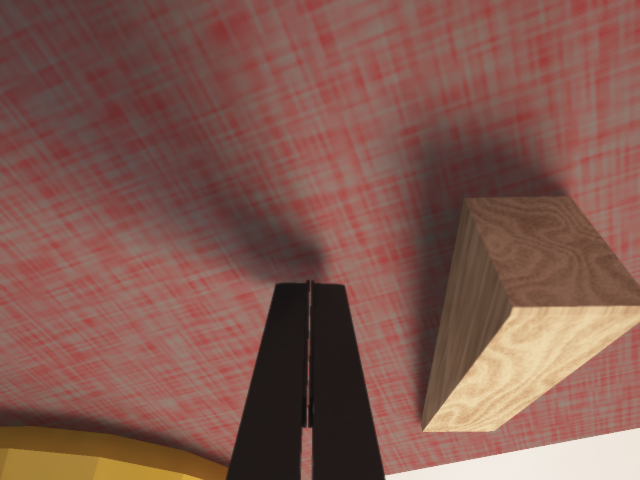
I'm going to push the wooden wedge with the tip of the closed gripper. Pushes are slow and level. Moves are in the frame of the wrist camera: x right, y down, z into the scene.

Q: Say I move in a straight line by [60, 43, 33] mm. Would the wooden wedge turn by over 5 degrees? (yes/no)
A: yes

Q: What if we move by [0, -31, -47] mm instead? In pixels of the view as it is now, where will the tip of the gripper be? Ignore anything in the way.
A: [303, 129]

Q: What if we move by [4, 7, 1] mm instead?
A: [325, 322]

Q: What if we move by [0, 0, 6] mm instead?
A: [310, 293]
